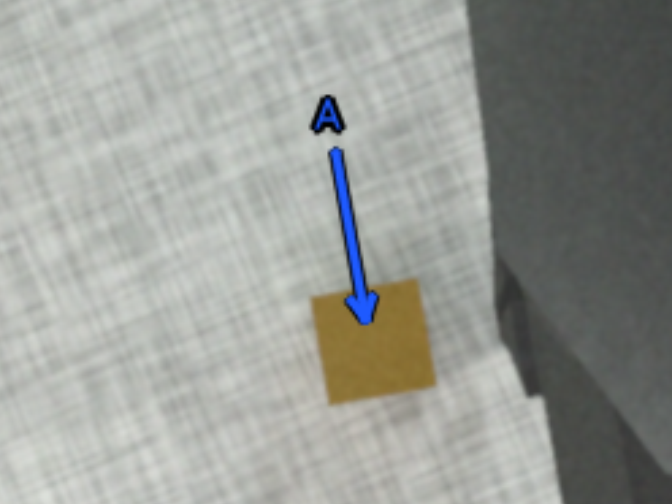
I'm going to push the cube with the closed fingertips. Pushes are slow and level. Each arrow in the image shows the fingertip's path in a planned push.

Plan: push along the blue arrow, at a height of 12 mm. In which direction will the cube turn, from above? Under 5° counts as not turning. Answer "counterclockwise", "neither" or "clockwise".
neither

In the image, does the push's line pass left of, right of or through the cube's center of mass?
Through it

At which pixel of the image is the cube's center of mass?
(371, 344)
